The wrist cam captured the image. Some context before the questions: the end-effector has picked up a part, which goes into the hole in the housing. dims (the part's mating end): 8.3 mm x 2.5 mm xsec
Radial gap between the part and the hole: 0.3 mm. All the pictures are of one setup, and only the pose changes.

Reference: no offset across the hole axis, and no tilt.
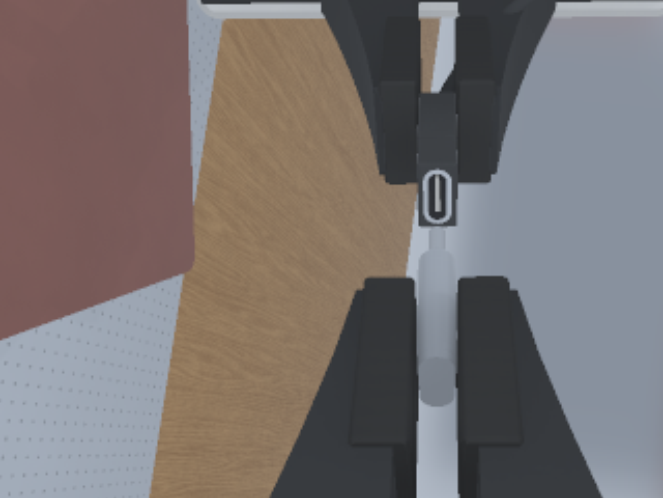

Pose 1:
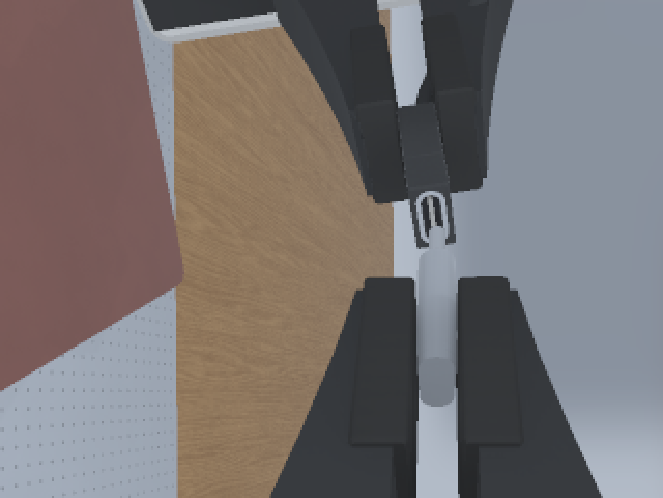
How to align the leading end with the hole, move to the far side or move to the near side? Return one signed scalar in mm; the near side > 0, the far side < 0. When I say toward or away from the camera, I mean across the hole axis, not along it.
-0.1
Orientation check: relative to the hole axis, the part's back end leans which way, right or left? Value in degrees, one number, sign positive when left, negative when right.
5.7
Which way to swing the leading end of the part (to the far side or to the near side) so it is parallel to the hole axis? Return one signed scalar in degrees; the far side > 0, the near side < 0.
-3.3
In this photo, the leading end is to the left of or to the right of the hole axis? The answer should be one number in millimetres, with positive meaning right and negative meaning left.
0.0
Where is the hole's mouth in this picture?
(432, 218)
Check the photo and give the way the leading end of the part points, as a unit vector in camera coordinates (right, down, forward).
[0.00, -0.74, 0.67]

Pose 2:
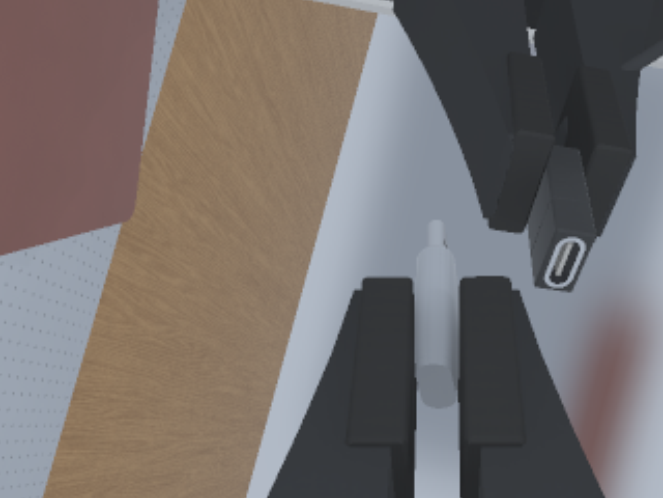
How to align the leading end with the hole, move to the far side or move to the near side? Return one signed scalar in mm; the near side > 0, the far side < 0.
-7.9
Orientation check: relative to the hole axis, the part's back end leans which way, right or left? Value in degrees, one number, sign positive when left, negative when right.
0.8
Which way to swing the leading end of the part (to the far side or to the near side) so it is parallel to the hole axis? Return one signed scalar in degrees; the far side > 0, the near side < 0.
2.9
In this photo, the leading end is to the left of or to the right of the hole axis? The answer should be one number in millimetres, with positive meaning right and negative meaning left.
-19.2
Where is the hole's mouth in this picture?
(564, 263)
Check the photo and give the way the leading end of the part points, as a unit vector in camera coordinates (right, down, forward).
[0.01, -0.80, 0.61]

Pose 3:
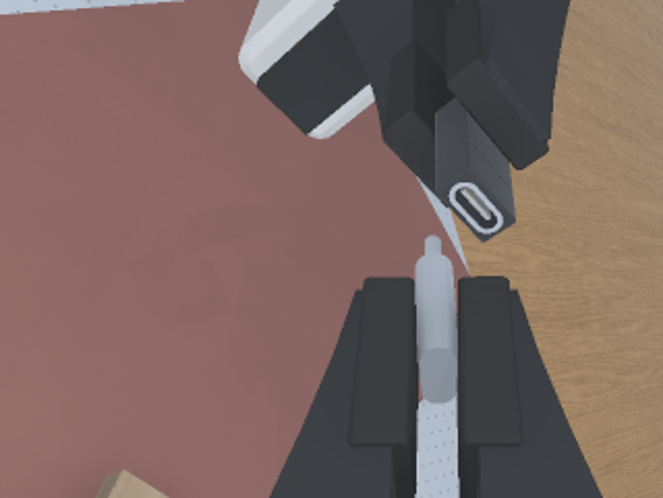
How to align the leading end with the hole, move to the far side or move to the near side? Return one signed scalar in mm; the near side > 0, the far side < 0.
6.8
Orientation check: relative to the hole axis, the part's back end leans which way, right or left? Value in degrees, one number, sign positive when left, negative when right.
-1.9
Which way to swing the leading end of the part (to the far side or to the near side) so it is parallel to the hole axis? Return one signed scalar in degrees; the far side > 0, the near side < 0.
-6.1
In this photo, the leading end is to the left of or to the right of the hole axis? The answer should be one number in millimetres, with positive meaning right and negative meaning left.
-6.8
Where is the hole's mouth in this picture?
(476, 208)
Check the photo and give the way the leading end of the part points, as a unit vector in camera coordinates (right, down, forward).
[-0.03, -0.67, 0.75]

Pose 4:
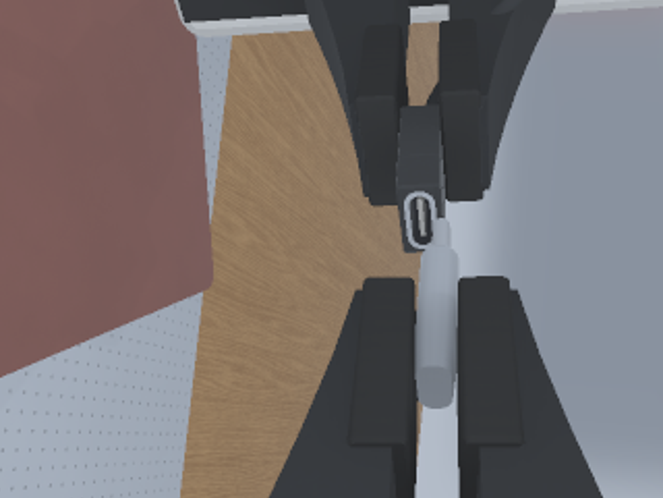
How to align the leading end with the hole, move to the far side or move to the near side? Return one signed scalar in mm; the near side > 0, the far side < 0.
1.8
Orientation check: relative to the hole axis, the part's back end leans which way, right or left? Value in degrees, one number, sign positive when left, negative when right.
2.1
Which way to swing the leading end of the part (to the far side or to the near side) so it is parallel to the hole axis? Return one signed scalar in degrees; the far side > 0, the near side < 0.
6.1
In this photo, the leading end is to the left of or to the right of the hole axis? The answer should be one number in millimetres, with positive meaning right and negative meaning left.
3.3
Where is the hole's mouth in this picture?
(421, 221)
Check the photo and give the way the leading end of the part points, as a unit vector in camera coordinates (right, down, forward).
[0.04, -0.81, 0.59]

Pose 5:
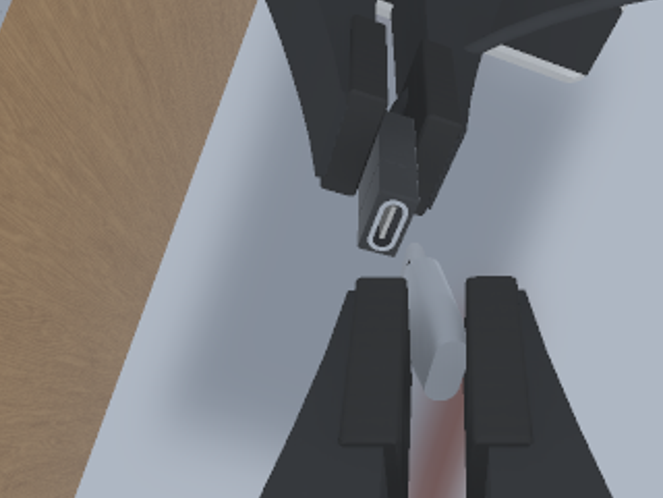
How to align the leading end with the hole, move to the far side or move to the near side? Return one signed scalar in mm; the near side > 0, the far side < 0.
1.6
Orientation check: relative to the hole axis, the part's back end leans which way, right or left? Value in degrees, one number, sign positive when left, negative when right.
-8.3
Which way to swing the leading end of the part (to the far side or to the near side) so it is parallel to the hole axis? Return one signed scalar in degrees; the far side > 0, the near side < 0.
-12.5
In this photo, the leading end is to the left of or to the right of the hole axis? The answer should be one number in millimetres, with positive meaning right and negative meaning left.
3.3
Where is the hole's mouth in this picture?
(387, 226)
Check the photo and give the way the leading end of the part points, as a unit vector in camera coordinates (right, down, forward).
[-0.20, -0.60, 0.77]

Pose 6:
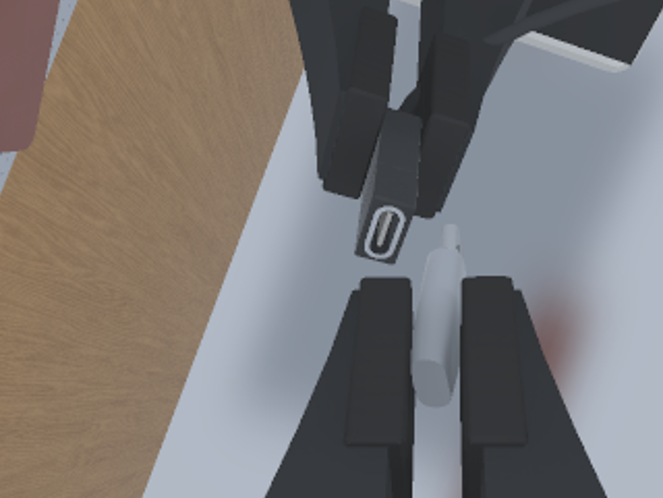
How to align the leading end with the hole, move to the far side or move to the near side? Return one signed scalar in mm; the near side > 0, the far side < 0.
1.0
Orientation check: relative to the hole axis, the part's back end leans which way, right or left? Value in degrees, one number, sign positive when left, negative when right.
5.8
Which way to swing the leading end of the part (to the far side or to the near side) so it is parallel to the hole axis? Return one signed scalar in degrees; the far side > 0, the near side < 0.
-0.9
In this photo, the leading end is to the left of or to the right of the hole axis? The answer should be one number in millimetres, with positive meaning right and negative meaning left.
10.8
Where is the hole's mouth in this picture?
(384, 233)
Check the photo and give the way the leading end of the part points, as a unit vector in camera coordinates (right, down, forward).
[0.12, -0.76, 0.64]

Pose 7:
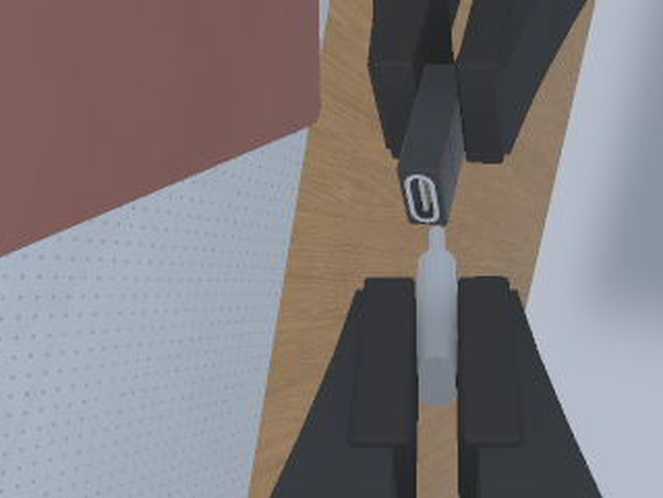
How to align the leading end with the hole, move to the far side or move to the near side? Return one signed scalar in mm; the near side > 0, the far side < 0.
2.2
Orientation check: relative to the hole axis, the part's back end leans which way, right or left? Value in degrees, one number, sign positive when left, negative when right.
-7.8
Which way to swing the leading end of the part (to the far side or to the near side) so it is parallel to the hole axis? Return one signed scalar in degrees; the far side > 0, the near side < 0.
-15.1
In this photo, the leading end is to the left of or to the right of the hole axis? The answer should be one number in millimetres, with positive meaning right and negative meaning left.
4.0
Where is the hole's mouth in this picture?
(422, 199)
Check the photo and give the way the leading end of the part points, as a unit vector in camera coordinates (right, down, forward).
[0.00, -0.74, 0.67]
